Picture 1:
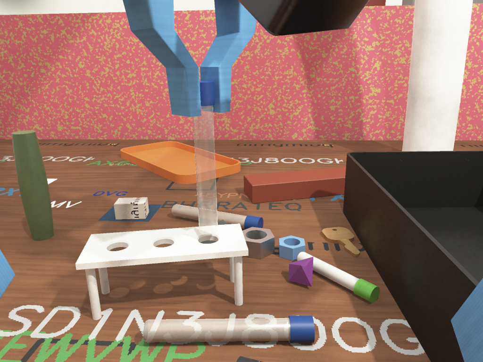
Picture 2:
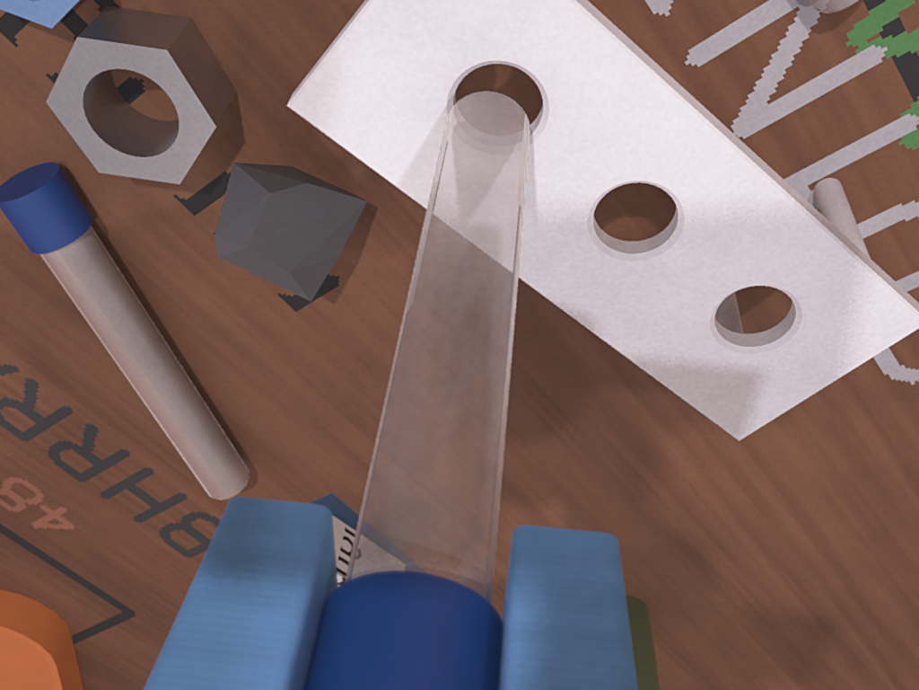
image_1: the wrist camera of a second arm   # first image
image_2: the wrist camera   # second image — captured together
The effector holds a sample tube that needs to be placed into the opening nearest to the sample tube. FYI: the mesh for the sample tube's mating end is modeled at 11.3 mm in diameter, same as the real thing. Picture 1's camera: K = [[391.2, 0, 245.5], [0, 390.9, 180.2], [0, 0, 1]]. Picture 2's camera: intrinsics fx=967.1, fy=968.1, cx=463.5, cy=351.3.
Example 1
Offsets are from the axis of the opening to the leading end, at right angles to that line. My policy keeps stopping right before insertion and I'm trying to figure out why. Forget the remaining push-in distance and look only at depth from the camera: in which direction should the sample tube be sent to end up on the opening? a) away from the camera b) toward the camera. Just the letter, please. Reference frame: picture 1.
b
